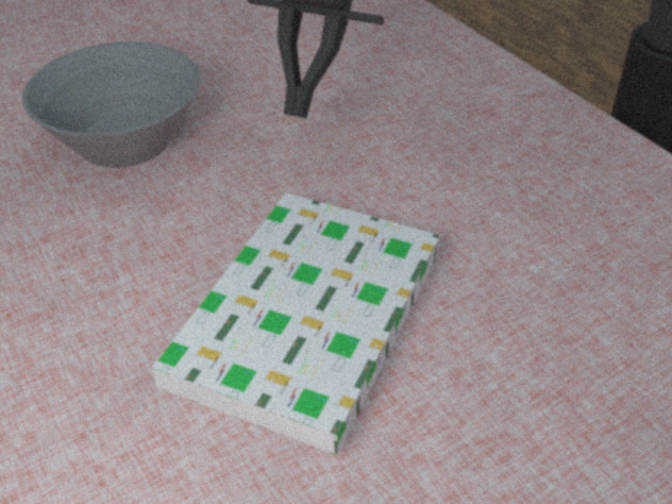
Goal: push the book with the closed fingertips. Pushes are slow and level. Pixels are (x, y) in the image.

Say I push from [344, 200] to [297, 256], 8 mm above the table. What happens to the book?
It slides, and turns counterclockwise by about 10° (seen from above).
